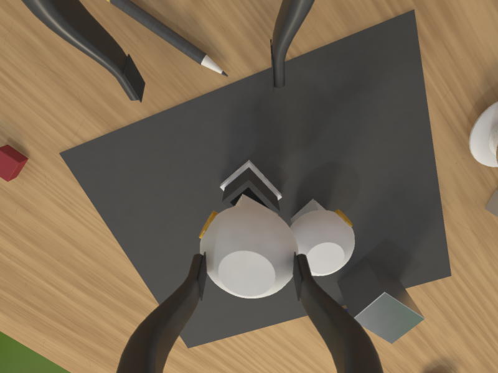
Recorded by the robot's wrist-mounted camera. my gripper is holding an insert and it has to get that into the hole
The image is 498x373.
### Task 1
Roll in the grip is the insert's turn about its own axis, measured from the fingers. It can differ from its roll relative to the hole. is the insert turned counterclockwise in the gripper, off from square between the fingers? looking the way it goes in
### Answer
no

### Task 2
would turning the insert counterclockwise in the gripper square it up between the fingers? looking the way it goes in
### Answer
yes

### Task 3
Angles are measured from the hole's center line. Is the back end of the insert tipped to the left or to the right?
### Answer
left

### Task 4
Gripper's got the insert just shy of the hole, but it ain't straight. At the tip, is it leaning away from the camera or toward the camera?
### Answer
Away

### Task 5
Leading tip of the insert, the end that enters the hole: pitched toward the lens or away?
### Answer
Away

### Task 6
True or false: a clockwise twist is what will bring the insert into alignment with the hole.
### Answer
True

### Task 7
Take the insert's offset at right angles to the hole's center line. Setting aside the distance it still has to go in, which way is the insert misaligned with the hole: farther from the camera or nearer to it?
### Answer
Nearer

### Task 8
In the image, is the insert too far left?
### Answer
No

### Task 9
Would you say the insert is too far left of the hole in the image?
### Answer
No

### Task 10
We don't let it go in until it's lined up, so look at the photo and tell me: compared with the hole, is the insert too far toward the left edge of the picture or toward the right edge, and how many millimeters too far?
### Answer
Toward the right edge, 2 mm
